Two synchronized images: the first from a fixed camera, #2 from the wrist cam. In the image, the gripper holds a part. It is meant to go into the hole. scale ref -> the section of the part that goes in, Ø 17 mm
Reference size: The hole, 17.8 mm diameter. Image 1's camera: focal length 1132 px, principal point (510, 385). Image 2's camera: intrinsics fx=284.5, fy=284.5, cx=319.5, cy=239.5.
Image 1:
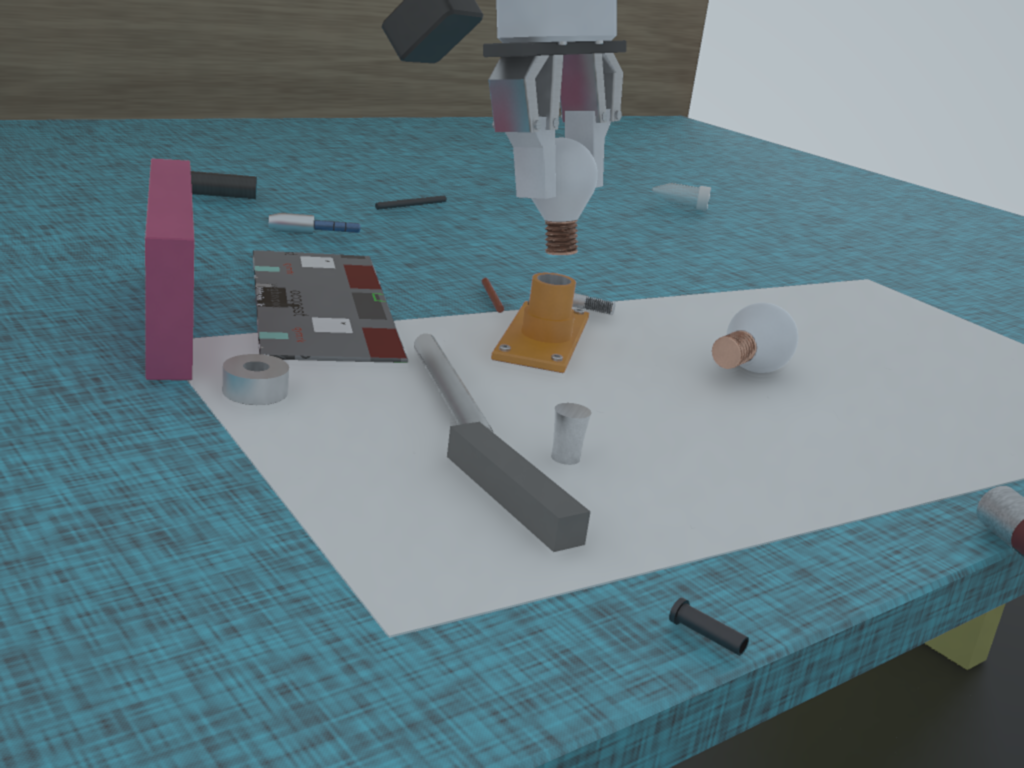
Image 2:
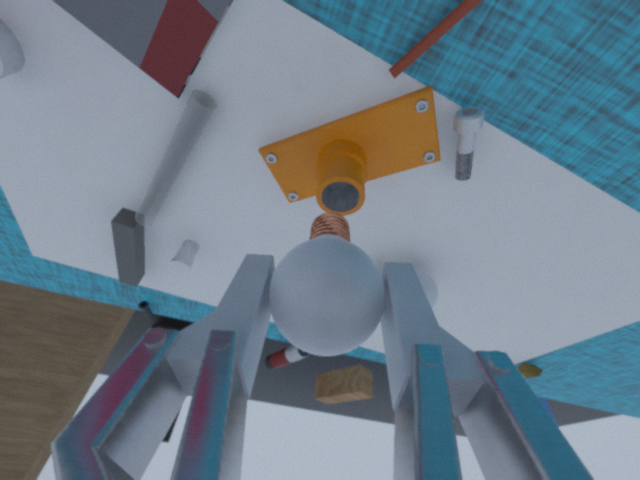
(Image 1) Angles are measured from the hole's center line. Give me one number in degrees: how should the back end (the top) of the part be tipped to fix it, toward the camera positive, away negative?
+5.6°
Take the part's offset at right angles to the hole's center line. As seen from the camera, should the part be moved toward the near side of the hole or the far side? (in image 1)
far
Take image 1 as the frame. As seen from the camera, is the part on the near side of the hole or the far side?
near
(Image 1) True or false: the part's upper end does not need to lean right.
false
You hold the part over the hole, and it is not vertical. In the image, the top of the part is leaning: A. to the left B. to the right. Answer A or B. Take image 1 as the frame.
A
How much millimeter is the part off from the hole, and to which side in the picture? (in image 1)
1.8 mm to the right
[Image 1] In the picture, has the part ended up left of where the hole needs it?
No
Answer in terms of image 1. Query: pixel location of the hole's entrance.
(554, 279)
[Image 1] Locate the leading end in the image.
(561, 252)
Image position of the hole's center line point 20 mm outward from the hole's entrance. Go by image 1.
(559, 242)
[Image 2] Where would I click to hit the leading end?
(330, 228)
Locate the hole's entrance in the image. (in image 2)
(340, 197)
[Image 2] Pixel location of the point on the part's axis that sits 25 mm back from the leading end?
(328, 266)
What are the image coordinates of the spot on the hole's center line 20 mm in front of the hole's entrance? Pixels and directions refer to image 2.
(339, 227)
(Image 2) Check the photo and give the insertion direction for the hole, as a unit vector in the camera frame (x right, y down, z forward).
[0.07, -0.72, 0.69]
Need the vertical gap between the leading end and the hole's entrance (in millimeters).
16.3
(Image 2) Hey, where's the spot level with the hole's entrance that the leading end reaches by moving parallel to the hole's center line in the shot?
(332, 204)
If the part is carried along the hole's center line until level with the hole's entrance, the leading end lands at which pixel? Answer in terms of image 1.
(557, 283)
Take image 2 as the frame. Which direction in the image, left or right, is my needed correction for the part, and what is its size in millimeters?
Right, 3.8 mm
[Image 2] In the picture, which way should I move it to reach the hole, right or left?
right
